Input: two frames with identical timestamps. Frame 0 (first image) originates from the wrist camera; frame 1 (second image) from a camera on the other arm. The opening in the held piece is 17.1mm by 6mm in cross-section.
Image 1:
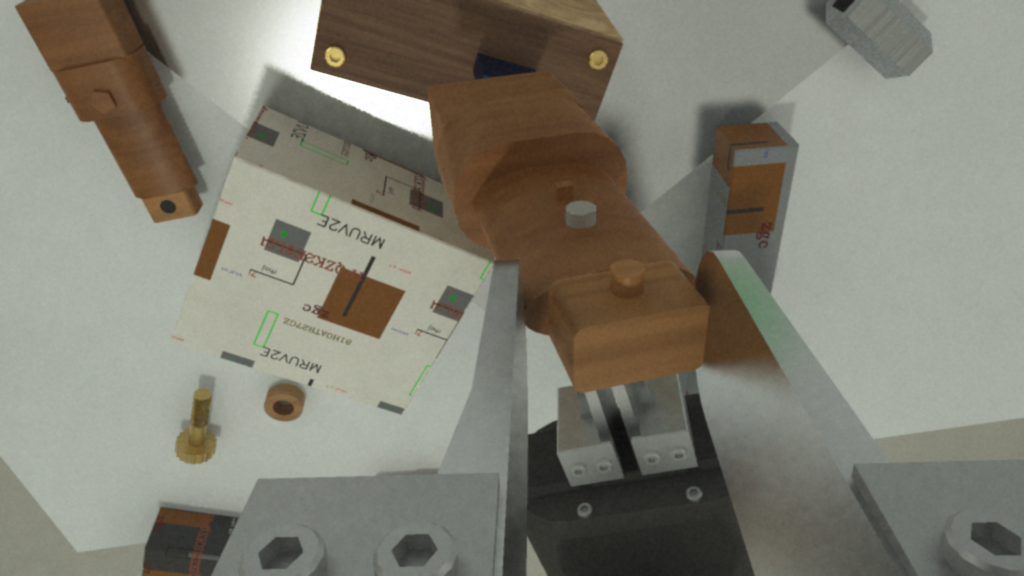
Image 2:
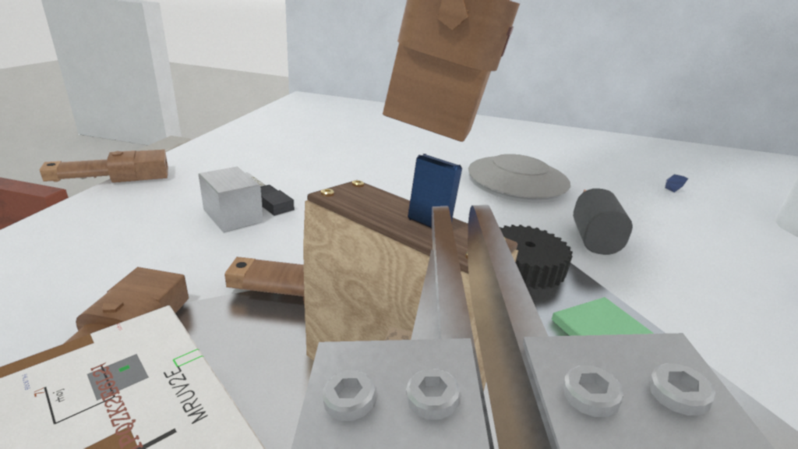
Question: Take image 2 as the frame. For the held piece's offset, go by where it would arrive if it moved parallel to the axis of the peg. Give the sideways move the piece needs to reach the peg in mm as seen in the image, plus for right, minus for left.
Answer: +6 mm
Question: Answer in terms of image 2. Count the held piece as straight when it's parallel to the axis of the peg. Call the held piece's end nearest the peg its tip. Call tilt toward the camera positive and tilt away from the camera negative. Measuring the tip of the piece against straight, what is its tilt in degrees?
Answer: -5°
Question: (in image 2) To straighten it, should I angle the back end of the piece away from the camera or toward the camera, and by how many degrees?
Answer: Away from the camera, 5 degrees
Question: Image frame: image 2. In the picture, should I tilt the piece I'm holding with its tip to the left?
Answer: No
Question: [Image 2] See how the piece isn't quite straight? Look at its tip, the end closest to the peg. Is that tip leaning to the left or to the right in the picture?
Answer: Left
